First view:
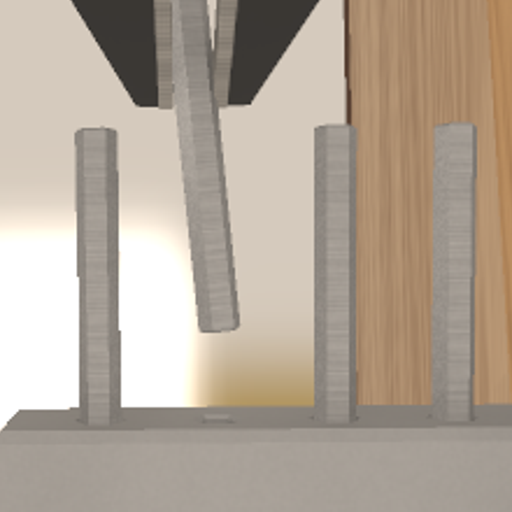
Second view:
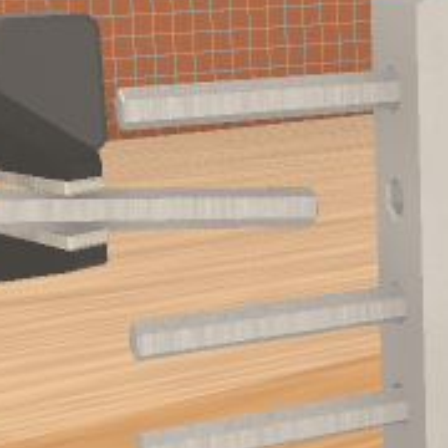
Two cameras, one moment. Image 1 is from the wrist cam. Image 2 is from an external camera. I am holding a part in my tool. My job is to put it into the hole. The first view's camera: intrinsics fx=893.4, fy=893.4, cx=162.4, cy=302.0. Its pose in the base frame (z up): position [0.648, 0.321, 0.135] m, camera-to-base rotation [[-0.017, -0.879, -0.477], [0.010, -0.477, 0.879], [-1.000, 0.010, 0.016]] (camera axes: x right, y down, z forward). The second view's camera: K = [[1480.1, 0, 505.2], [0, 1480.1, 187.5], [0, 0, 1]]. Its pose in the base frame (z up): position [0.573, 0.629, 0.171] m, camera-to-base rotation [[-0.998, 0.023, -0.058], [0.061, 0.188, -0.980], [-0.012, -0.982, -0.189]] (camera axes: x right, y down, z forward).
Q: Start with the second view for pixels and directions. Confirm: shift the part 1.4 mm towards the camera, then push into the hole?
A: Not yet. Swing the part's rear end 5° down in the image, pivoting on its tip. Roll it 10° clockwise, as seen from its rear end. Then make that move, and guide it straight in.
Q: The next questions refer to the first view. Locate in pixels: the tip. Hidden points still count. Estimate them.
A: (219, 330)
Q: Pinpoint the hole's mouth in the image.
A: (217, 418)
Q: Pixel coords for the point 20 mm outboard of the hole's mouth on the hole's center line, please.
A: (216, 269)
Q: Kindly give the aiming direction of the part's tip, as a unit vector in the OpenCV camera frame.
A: [0.11, 0.99, 0.06]
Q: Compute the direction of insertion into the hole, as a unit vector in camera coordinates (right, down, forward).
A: [0.01, 1.00, 0.07]
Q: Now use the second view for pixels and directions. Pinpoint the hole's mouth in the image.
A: (394, 197)
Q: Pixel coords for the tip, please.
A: (312, 206)
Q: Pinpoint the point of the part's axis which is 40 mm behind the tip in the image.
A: (19, 210)
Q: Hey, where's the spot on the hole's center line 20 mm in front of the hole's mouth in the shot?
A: (261, 212)
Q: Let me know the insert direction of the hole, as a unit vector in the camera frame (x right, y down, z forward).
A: [0.88, -0.10, 0.46]
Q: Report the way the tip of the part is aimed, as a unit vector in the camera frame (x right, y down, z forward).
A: [0.88, -0.01, 0.48]
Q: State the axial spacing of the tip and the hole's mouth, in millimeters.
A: 12.0 mm
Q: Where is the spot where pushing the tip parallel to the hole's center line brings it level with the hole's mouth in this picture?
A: (390, 198)
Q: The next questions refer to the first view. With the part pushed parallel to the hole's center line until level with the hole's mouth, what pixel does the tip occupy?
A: (220, 420)
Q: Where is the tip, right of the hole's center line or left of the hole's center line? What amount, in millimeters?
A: Right, 0.4 mm
